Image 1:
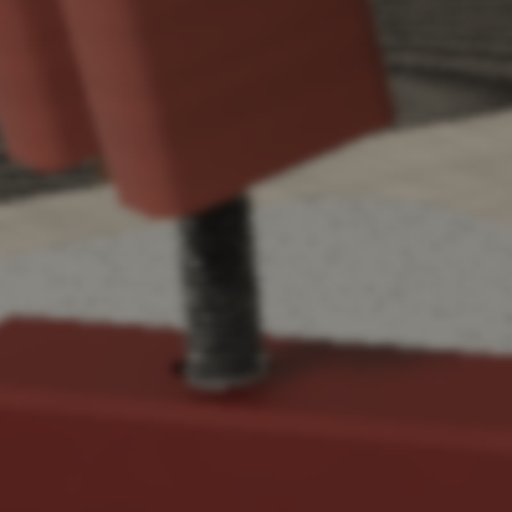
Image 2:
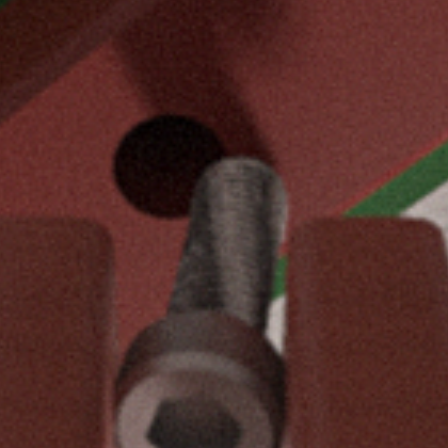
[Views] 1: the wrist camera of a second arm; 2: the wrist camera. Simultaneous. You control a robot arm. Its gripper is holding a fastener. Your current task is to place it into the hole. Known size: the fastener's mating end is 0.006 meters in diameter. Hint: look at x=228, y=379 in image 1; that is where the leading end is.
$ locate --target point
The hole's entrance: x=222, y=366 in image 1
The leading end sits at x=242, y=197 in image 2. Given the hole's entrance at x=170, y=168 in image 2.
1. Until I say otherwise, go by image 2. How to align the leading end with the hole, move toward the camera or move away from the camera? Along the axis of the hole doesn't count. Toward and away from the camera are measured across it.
Toward
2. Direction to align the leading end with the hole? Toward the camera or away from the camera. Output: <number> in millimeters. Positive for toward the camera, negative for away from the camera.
2
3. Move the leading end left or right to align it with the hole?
Left
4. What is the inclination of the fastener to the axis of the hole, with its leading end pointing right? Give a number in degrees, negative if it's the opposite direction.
7
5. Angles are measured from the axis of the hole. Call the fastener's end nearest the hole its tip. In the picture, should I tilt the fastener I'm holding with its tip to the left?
Yes
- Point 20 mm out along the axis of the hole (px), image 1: x=213, y=95
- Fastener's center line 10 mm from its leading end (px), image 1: x=216, y=240
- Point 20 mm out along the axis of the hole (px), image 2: x=166, y=335
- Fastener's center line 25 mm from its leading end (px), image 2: x=197, y=420
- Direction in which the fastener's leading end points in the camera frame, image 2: [0.11, -0.56, 0.82]
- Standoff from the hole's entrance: 0 mm
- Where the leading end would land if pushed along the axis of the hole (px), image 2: x=241, y=194
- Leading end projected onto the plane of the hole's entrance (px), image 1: x=228, y=385
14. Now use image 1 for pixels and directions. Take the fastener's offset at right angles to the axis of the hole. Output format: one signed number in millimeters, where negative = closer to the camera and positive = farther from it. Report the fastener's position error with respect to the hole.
-5
